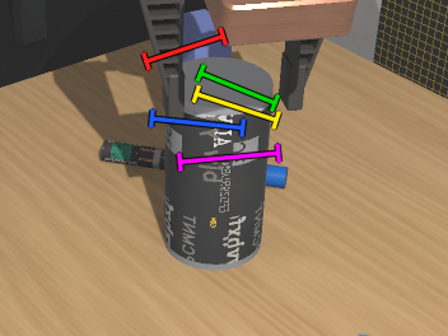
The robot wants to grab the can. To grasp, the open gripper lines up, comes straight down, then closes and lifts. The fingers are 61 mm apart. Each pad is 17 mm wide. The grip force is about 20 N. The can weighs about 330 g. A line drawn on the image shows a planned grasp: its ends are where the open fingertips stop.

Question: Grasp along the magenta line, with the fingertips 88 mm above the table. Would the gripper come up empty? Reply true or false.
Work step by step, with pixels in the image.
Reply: Open fingertips: (179, 161) and (278, 153)
Way in: clear.
The fingers overlap it by 34 mm from their tips.
They meet a corner or a slope.
That's too steep for friction to hold.
Answer: true
